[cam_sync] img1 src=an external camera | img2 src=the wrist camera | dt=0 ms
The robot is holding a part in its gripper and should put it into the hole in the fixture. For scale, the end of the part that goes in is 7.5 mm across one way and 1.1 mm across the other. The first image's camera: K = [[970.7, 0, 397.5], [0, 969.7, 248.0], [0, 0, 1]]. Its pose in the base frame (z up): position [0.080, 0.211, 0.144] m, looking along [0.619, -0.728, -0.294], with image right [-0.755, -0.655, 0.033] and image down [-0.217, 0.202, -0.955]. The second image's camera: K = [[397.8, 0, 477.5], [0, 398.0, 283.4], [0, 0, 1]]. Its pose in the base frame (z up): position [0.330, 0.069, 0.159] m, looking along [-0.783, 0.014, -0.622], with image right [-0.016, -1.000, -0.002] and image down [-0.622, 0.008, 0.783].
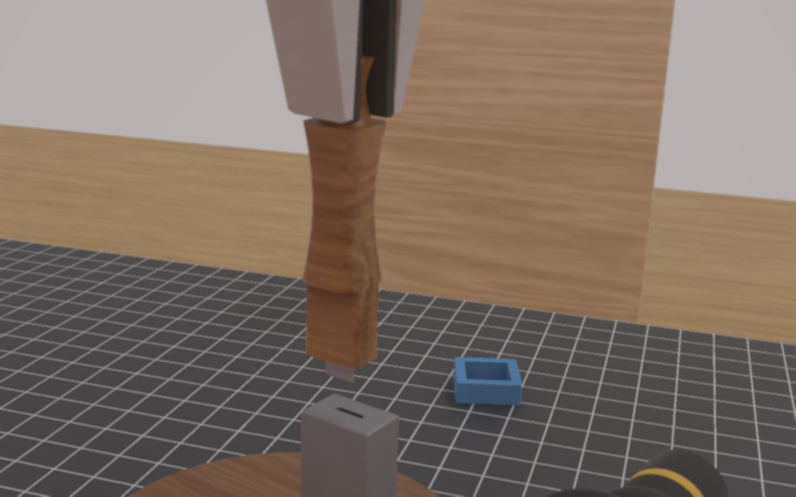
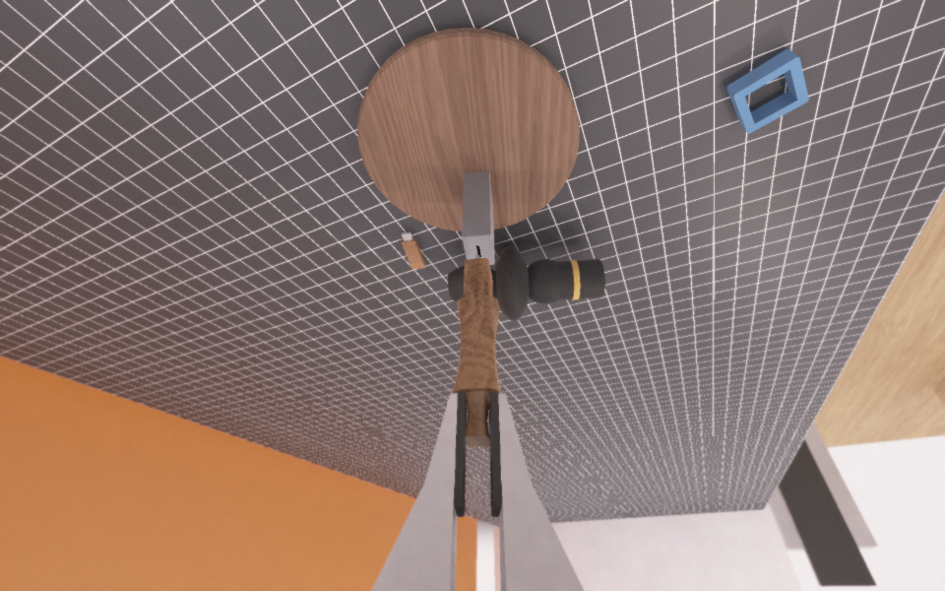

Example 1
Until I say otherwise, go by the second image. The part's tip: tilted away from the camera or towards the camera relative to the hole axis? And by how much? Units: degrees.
0 deg

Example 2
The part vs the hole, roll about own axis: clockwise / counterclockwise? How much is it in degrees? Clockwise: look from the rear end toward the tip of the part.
Counterclockwise, 2 deg

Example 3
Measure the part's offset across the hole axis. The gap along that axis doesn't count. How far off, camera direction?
3 mm too close to the camera.

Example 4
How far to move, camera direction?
3 mm away from the camera.
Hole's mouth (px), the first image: (350, 412)
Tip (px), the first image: (340, 377)
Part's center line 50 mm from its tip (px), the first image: (344, 151)
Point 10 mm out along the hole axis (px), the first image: (351, 370)
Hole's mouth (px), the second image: (478, 251)
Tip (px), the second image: (478, 260)
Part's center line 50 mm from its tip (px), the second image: (478, 379)
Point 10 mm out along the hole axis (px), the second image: (478, 270)
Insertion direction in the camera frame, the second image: [0.00, -0.78, 0.62]
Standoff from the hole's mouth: 7 mm
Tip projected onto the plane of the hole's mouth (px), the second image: (478, 246)
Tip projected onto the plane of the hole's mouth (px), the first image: (340, 408)

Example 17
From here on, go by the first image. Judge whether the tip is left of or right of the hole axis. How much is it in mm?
Left, 2 mm

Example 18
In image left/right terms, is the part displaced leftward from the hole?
Yes

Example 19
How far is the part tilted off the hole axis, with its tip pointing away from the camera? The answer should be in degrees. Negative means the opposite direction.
0
